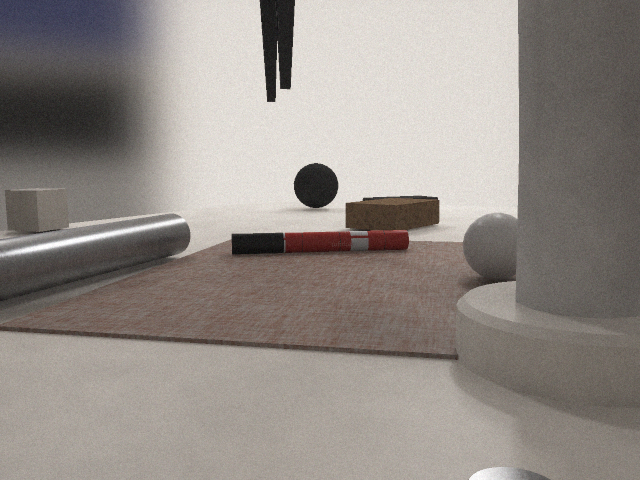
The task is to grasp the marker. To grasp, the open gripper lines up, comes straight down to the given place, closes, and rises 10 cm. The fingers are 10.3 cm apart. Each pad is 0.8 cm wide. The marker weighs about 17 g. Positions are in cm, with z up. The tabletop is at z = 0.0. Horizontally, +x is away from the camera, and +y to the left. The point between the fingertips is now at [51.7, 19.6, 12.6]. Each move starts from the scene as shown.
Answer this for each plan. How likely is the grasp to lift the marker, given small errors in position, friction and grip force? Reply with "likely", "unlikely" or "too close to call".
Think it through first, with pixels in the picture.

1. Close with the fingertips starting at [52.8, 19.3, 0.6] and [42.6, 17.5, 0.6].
Open fingertips: [283, 235] and [300, 252]
Their height above the table: 0.6 cm
Way in: clear.
The fingers overlap it by 1.0 cm from their tips.
Width at the pads: 1.7 cm
Once gripped, the pads press on it about 5° from head-on.
Weight: about 17 g
Center of mass: [320, 241], 2.2 cm horizontally from the middle of where it's gripped
The pads can hold that.
Answer: likely

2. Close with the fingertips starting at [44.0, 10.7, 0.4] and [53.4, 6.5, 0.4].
Open fingertips: [391, 252] and [427, 235]
Their height above the table: 0.4 cm
Way in: clear.
The fingers overlap it by 1.2 cm from their tips.
They only catch its edge, so the first finger pushes it aside.
Answer: unlikely

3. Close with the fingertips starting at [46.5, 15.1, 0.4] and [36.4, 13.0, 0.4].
Open fingertips: [332, 248] and [370, 271]
Their height above the table: 0.4 cm
Way in: a finger hits the marker at [336, 234].
Answer: unlikely

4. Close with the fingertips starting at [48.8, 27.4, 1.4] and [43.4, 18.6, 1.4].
Open fingertips: [182, 232] and [285, 241]
Their height above the table: 1.4 cm
Way in: clear.
The fingers overlap it by 0.2 cm from their tips.
They meet a corner or a slope.
That's too steep for friction to hold.
Answer: unlikely

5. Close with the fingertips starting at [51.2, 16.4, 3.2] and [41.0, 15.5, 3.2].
Open fingertips: [316, 207] and [328, 219]
Their height above the table: 3.2 cm
Way in: clear.
Between the pads: nothing. They close 1.6 cm short of it.
Answer: unlikely
